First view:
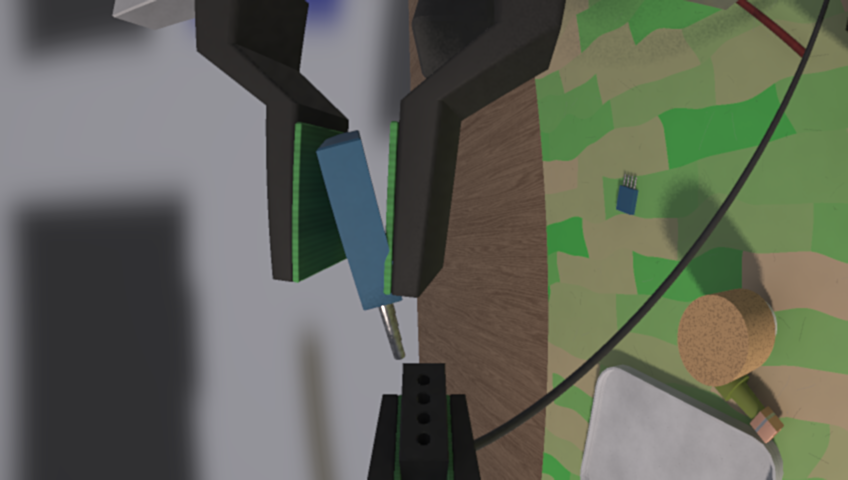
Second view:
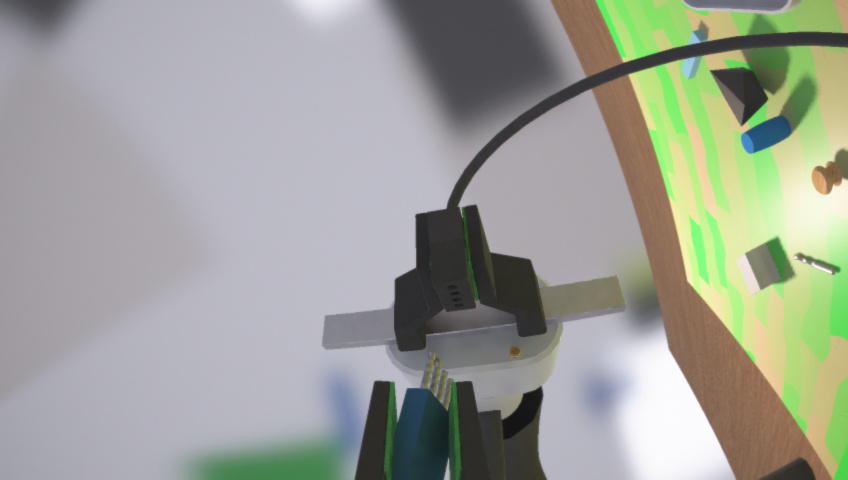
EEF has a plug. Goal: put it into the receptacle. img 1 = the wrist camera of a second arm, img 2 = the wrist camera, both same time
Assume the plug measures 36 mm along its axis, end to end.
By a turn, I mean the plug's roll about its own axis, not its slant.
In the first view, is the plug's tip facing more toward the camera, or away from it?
away

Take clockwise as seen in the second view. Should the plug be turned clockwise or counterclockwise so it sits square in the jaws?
clockwise

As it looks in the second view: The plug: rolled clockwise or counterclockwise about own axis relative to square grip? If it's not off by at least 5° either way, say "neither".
counterclockwise

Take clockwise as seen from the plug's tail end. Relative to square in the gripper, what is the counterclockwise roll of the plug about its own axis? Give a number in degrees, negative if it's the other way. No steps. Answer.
23

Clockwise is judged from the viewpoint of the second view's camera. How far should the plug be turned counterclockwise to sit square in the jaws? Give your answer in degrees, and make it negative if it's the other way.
-23
